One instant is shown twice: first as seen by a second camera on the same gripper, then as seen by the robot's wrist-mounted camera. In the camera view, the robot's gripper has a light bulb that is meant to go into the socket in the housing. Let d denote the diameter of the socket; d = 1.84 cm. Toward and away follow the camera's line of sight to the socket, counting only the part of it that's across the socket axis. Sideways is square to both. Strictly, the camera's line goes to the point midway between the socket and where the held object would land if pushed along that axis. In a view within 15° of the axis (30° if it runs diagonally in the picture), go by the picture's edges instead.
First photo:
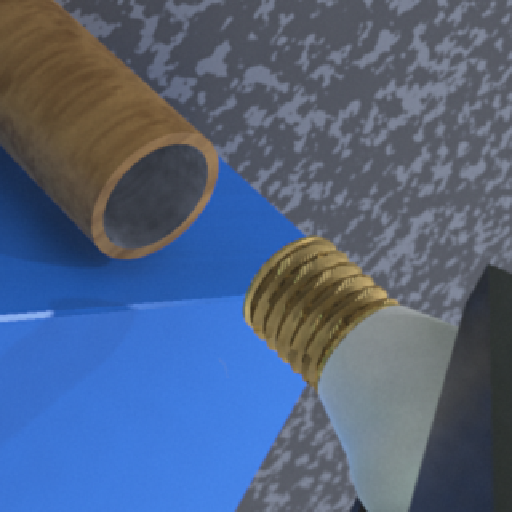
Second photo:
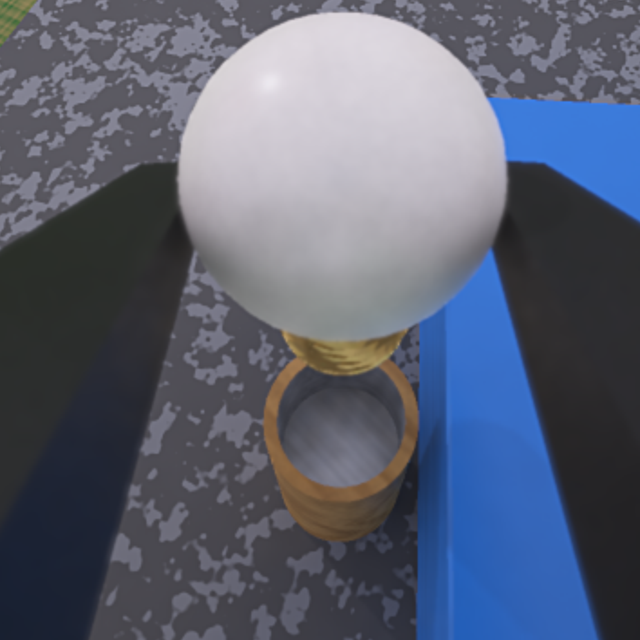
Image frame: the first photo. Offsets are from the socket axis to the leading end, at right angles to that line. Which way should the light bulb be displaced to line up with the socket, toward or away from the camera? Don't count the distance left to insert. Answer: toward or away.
toward
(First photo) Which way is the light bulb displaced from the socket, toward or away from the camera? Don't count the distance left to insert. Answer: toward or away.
away
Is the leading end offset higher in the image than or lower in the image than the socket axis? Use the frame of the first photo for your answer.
Higher
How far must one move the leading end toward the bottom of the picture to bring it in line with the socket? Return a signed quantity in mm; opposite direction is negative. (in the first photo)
+4.1
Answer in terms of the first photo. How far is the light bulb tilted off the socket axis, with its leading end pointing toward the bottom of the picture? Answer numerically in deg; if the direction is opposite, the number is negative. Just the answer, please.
+0.6
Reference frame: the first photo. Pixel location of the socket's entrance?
x=156, y=197
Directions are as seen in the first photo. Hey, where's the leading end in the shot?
x=285, y=281
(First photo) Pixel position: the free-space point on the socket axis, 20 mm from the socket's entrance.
x=241, y=279
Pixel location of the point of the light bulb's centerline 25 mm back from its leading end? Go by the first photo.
x=406, y=393
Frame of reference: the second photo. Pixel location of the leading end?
x=344, y=312
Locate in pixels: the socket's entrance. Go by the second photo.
x=341, y=418
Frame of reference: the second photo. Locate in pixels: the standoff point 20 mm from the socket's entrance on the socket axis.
x=341, y=378
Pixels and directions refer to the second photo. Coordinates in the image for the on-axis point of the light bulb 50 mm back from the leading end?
x=343, y=86
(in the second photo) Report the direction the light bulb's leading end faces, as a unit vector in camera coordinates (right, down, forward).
[-0.03, 0.54, 0.84]
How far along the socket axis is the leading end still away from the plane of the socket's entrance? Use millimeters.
21.3 mm
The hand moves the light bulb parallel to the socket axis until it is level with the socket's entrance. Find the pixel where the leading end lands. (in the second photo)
x=343, y=362
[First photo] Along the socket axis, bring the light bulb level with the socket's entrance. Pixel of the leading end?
x=196, y=196
